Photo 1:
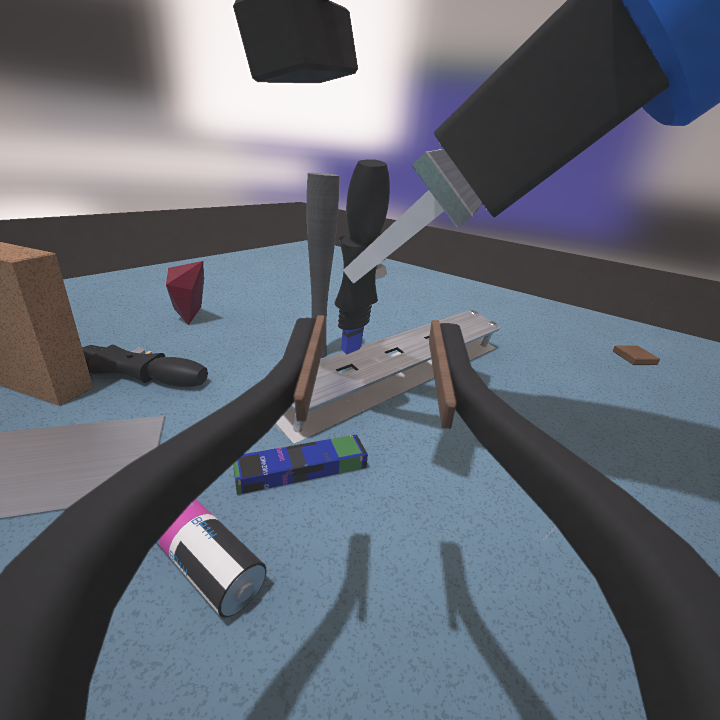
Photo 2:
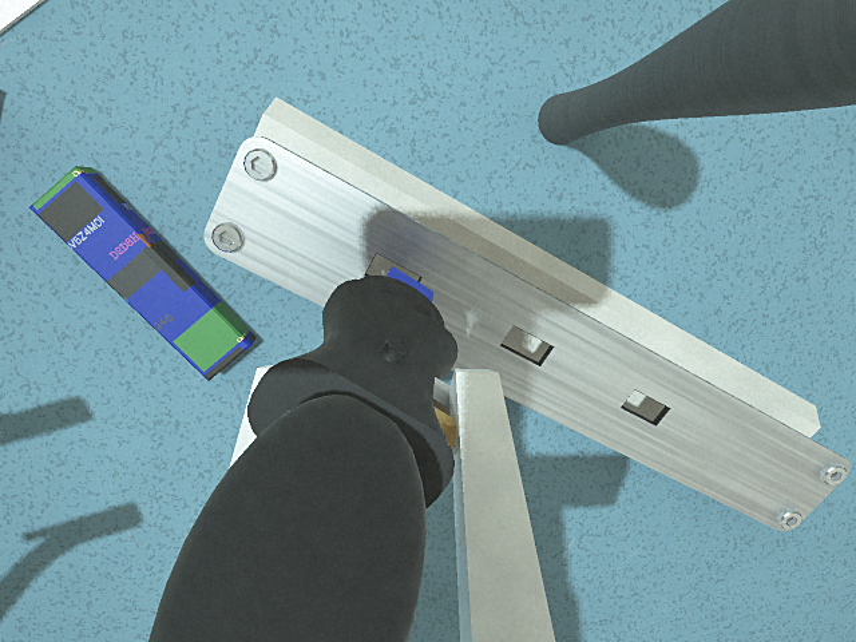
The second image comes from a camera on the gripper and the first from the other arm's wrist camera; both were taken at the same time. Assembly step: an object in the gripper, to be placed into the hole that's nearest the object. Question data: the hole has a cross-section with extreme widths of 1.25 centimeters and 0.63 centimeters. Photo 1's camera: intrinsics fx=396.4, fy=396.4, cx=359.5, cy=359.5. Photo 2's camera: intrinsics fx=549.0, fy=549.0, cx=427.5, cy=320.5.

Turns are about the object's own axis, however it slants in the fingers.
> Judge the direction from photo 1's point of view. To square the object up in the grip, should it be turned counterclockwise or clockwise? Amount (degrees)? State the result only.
Counterclockwise, 29°
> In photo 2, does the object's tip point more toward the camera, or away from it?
Away
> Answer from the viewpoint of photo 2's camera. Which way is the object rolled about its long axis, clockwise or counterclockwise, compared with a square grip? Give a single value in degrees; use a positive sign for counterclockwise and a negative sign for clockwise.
-29
